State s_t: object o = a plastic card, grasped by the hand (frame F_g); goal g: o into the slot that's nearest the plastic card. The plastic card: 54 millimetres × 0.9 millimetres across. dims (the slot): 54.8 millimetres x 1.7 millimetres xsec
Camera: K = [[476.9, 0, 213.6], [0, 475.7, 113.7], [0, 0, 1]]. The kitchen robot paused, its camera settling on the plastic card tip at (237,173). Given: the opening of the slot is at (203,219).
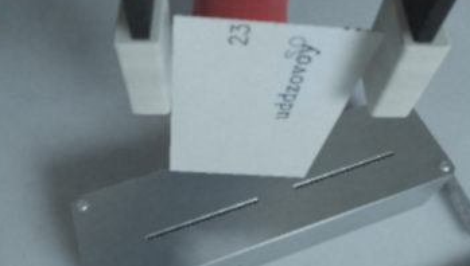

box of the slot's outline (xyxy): [147, 199, 257, 240]
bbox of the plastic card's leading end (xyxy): [173, 168, 300, 177]
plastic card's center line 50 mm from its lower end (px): (258,103)
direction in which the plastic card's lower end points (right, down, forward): [-0.09, 0.54, 0.84]
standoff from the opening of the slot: 40.0 mm
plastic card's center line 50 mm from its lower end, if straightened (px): (244,103)
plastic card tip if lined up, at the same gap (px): (201,183)
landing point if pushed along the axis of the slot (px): (234,210)
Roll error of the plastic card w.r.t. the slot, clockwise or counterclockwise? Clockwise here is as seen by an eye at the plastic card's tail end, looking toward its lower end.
clockwise
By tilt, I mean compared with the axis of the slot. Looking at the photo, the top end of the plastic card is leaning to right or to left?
right
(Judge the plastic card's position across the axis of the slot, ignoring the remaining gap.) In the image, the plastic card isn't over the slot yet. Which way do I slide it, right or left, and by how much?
Left, 14.2 mm
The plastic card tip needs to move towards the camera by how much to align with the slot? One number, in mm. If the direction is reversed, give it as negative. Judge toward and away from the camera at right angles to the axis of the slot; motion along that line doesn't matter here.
4.9
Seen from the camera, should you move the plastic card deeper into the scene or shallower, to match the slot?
Shallower
